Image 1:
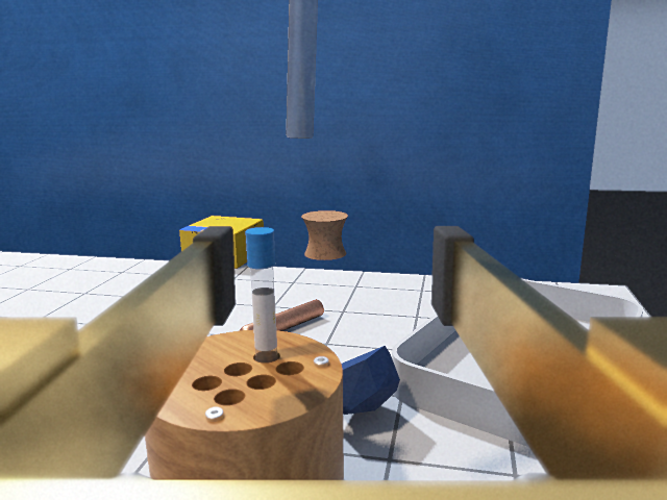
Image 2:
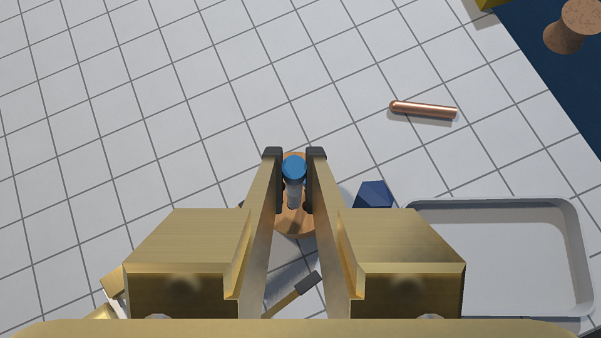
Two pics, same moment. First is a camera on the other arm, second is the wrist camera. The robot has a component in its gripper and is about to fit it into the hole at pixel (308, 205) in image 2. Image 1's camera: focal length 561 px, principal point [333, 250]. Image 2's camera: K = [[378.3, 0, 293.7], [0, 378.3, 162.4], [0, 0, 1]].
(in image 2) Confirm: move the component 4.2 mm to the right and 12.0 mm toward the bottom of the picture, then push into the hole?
Not yet. That move goes the wrong way. Swing the component's tail end 5° to the left, pivoting on its bottom. Shift the component 4.2 mm to the right and 12.0 mm toward the top of the picture. Then guide it straight in.
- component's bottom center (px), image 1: [299, 138]
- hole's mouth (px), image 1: [289, 368]
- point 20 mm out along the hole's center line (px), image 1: [287, 320]
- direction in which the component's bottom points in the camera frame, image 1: [-0.04, 0.98, 0.22]
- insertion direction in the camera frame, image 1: [0.02, 0.96, 0.29]
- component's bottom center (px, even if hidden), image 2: [294, 203]
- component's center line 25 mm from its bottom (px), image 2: [294, 196]
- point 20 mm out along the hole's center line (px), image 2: [306, 202]
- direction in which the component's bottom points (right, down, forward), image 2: [0.00, 0.26, 0.96]
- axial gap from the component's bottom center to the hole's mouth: 88.1 mm
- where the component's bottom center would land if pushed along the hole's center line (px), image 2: [303, 219]
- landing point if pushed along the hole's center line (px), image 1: [307, 381]
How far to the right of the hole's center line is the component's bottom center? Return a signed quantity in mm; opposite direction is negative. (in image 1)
+6.5
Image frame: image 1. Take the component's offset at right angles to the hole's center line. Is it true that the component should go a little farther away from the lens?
Yes
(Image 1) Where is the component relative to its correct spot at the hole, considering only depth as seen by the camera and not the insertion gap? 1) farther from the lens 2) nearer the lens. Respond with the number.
2
